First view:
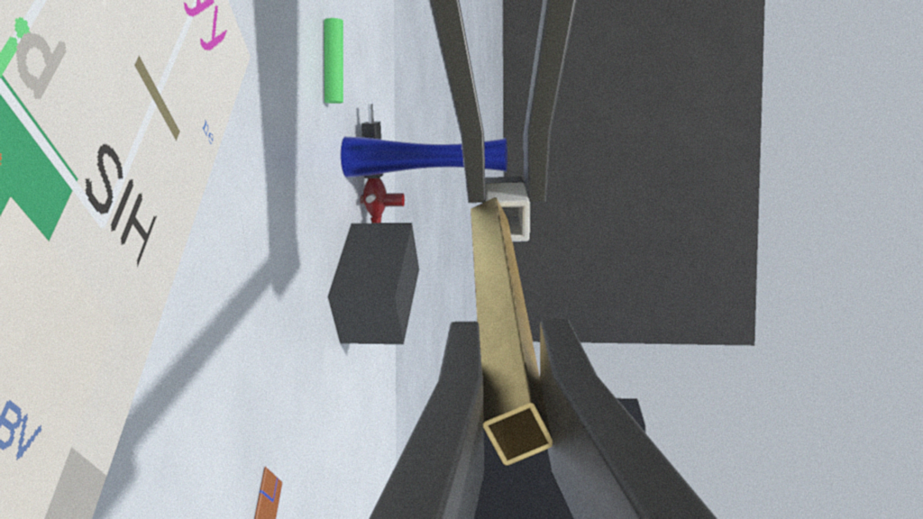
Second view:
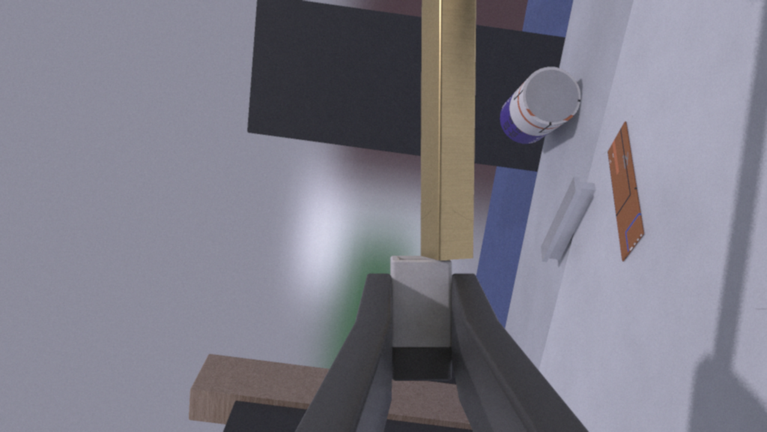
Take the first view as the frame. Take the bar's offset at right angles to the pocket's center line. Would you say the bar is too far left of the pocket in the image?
Yes
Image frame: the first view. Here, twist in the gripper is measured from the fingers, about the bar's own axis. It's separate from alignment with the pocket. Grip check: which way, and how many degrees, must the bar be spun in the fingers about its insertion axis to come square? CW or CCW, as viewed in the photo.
CW 25°
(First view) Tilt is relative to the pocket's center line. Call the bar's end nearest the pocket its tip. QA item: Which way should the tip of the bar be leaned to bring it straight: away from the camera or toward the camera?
The tip should be leaned 3° toward the camera.
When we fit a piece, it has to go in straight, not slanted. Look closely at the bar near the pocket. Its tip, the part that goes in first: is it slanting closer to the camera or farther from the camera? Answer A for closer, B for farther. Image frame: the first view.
B
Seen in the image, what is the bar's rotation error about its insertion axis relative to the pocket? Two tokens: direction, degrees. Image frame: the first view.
anticlockwise 25
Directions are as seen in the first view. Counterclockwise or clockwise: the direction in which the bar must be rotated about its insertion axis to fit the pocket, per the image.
clockwise
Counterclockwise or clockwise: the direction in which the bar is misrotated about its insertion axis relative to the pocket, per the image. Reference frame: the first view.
counterclockwise
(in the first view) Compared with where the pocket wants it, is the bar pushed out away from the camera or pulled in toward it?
Pulled in
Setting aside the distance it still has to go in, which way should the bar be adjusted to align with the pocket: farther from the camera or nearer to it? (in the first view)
Farther
